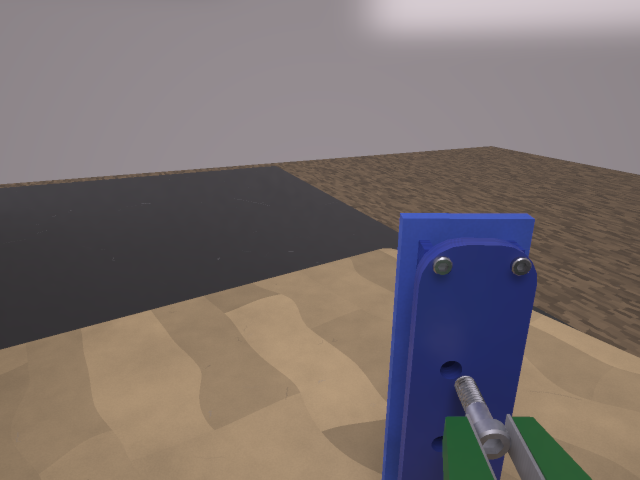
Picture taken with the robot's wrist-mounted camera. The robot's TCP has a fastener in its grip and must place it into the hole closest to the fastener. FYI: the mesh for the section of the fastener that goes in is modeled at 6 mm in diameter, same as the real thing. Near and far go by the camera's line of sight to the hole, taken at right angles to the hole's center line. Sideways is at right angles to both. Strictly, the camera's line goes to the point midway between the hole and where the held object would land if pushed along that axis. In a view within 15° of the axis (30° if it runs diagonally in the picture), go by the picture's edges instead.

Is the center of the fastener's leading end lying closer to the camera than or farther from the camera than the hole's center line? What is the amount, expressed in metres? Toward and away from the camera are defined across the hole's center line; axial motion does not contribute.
farther, 0.0046 m
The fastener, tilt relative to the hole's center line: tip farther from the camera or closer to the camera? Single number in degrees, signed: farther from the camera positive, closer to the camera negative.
-1
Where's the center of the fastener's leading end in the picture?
[464, 383]
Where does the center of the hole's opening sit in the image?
[451, 370]
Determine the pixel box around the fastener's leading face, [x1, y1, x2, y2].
[454, 375, 474, 391]
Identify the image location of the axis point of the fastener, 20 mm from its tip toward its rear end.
[488, 437]
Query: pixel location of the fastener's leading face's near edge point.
[461, 376]
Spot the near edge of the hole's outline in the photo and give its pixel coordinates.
[447, 361]
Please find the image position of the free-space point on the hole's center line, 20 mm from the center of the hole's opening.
[473, 420]
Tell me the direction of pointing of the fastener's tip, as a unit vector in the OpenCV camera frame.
[0.00, -0.36, 0.93]
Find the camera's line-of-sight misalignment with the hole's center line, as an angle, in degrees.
39°
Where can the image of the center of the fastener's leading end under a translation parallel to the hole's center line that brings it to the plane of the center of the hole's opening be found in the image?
[462, 379]
